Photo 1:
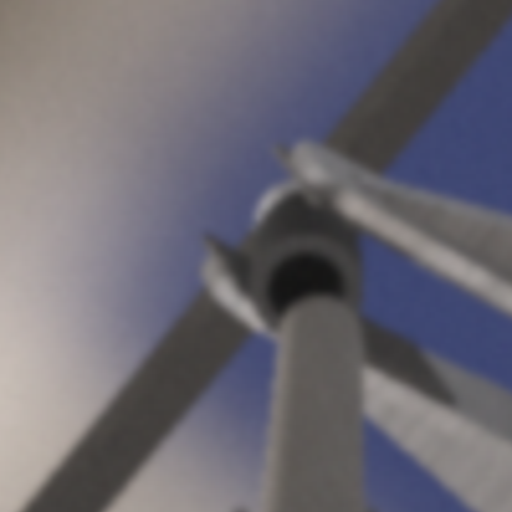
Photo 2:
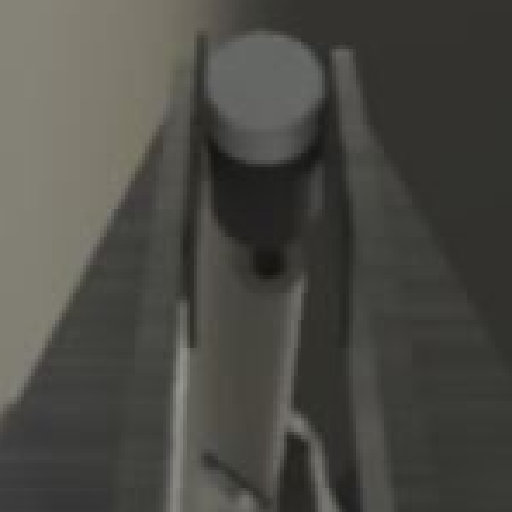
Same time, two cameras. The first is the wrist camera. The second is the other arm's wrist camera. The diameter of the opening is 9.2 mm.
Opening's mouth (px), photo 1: (306, 289)
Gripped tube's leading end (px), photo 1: (321, 337)
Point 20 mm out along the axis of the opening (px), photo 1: (305, 351)
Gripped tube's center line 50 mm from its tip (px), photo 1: (313, 503)
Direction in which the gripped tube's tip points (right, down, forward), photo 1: [0.01, -0.16, 0.99]
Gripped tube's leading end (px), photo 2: (268, 260)
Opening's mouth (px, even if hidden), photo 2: (264, 197)
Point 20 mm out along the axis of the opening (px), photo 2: (265, 278)
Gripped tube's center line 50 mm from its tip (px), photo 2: (256, 411)
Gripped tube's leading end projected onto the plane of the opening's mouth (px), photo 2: (268, 215)
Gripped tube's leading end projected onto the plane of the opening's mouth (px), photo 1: (320, 304)
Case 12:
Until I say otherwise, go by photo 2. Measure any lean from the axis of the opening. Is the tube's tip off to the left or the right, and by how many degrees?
The right, 2°
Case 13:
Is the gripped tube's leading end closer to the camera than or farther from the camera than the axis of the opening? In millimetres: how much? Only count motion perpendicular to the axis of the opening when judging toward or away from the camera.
Closer, 2.4 mm
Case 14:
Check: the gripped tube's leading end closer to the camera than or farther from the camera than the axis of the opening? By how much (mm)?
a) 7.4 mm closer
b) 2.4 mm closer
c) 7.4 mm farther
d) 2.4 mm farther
b
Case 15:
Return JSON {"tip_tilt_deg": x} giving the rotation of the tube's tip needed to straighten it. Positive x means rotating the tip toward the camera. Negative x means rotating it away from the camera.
{"tip_tilt_deg": -3}
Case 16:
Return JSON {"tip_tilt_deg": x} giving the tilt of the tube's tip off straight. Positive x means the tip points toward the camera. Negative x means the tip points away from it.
{"tip_tilt_deg": 3}
